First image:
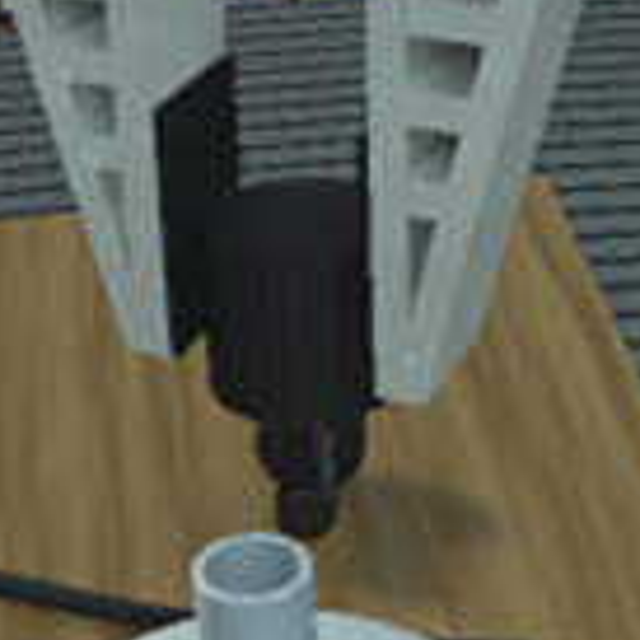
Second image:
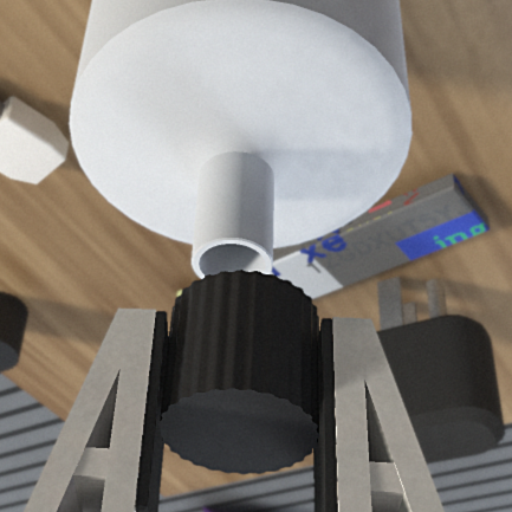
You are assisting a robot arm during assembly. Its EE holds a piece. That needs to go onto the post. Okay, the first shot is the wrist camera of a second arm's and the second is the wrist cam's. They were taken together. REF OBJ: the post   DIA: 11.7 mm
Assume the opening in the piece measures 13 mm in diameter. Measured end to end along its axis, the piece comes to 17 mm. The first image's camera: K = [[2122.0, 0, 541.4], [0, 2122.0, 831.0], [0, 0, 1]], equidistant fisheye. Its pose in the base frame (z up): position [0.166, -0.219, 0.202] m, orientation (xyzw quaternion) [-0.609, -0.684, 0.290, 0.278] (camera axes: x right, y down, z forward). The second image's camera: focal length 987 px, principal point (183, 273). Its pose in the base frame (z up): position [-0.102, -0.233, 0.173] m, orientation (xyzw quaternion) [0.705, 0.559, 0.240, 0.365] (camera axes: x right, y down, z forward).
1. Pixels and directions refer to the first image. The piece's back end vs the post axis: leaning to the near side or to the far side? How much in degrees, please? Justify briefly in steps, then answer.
If it were straight, the piece would be seen about 60° from end-on
It's seen about 62° from end-on
Its back end leans 62 - 60 = 2° to the far side, so its leading end points to the near side
So: far side, 2°
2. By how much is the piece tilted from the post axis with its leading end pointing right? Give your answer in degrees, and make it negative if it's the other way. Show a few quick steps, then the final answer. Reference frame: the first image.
Leading end at (306, 379)
10 mm back along its center line: (303, 283)
If it were straight, that would be at (302, 286)
The difference has a component of 0.4 px right
At about 10.91 px/mm, that's 0.4 / 10.91 = 0.0 mm
Its back end leans asin(0.0 / 10) = 0° that way
So: 0
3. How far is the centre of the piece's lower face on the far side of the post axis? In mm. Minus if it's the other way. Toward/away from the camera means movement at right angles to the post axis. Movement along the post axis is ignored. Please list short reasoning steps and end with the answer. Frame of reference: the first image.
The first image: leading end at (306, 379), post at (252, 566)
The second image: leading end at (245, 318), post at (232, 265)
Let g be the gap along the axis, d the offset away from the first image's camera, and s the offset to the right in the first image
s ≈ 6.2 mm
In the first image it looks 17.3 mm out along the axis: 0.82 g + 0.58 d - 0.01 s = 17.3
In the second image it looks 6.6 mm out along the axis: 0.78 g - 0.55 d - 0.3 s = 6.6
Solving: g = 16.0 mm, d = 7.3 mm
So: 7.3
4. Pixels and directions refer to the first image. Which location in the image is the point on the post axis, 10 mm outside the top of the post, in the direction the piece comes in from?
(246, 479)
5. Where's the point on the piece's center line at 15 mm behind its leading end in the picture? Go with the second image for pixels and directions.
(239, 419)
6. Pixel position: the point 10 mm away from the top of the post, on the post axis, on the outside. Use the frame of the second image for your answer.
(229, 321)
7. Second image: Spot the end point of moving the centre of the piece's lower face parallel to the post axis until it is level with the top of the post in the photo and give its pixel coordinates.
(248, 222)
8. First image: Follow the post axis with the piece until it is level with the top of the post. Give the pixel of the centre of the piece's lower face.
(313, 519)
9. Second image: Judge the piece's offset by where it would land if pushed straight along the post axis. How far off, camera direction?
9.4 mm too close to the camera.
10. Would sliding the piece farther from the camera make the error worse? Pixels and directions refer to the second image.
No
